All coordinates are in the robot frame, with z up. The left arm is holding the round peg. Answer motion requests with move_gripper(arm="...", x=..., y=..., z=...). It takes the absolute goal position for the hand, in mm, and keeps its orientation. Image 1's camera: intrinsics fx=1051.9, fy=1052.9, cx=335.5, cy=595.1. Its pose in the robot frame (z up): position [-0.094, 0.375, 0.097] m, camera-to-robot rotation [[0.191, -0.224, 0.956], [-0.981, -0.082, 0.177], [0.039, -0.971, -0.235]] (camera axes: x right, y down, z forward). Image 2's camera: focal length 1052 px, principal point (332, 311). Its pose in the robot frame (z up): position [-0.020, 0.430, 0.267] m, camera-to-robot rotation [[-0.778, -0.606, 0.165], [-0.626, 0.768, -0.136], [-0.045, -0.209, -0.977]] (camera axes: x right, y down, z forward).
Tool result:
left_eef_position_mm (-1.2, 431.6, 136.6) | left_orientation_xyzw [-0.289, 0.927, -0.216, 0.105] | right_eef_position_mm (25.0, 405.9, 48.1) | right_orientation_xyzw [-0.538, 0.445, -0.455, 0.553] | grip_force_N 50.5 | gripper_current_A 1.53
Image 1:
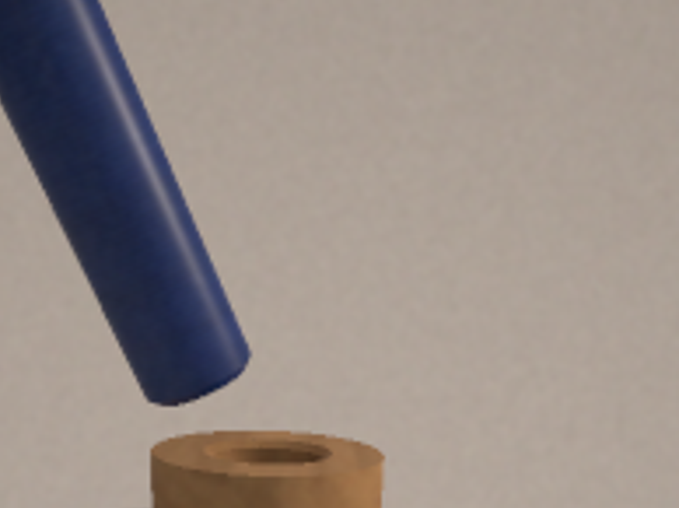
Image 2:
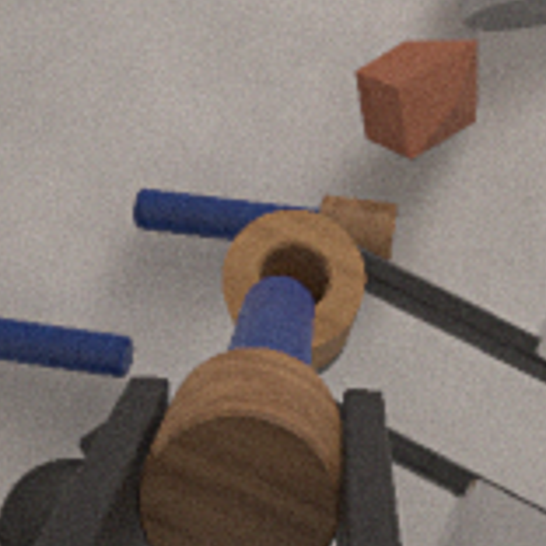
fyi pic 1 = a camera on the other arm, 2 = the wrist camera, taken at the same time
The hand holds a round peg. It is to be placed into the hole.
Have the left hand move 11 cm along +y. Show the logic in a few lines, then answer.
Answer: Now at (-1.2, 431.6, 136.6)
Move by (0.0, 110.0, 0.0)
x: -1.2 + 0.0 = -1.2
y: 431.6 + 110.0 = 541.6
z: 136.6 + 0.0 = 136.6
Final answer: move_gripper(arm="left", x=-1.2, y=541.6, z=136.6)
